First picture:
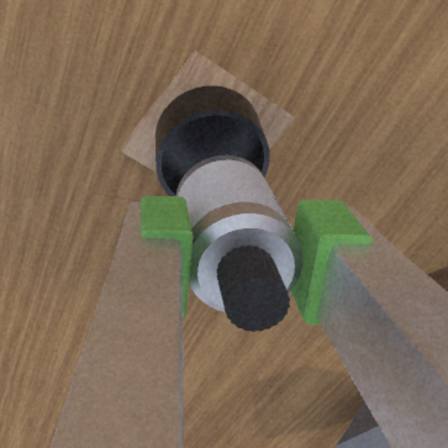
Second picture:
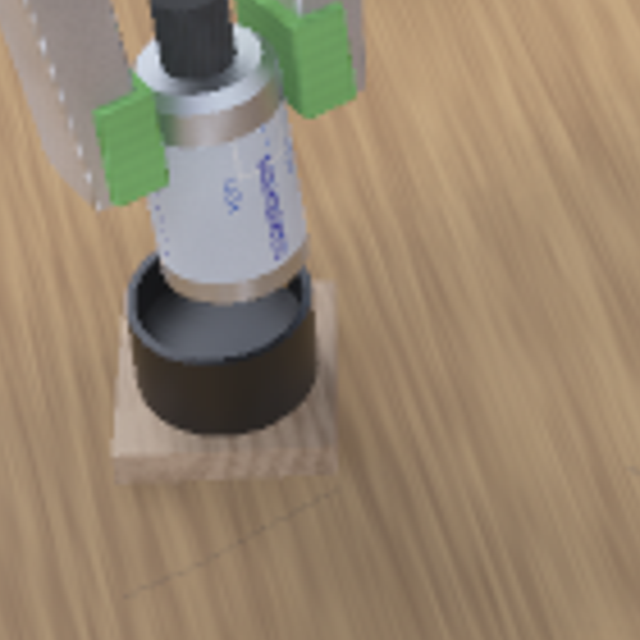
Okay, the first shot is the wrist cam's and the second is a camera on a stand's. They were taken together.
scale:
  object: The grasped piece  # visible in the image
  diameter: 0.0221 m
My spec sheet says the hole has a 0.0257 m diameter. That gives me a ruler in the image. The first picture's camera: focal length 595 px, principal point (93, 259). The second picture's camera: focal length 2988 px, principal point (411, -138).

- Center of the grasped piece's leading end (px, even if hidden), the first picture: (220, 195)
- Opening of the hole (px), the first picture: (212, 163)
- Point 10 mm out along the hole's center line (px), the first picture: (215, 182)
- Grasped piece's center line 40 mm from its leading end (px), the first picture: (247, 276)
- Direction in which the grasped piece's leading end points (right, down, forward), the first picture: [0.06, -0.47, 0.88]
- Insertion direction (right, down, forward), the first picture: [0.07, -0.60, 0.80]
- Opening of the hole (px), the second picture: (218, 294)
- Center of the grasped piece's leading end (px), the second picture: (237, 265)
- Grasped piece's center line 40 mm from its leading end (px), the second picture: (196, 46)
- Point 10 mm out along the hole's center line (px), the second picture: (213, 248)
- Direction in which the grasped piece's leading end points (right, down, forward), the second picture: [0.11, 0.85, 0.51]
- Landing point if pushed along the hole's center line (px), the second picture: (242, 306)
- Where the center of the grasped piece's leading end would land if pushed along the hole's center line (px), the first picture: (216, 178)
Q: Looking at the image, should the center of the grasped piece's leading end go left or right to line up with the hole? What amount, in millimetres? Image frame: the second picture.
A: Left, 3 mm
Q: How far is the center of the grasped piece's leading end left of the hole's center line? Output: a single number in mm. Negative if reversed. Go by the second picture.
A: -3
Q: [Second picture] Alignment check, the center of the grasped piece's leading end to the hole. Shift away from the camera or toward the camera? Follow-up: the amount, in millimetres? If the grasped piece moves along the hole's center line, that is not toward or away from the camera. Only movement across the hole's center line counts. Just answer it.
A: Away, 3 mm
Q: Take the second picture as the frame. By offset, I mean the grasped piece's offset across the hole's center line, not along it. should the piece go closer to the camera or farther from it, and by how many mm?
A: farther from the camera, 3 mm
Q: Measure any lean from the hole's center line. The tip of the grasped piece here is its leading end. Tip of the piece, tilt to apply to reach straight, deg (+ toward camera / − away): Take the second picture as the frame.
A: -8°
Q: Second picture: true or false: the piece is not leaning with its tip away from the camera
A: true
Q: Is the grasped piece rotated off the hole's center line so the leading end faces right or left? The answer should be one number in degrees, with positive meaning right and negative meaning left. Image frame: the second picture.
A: 3
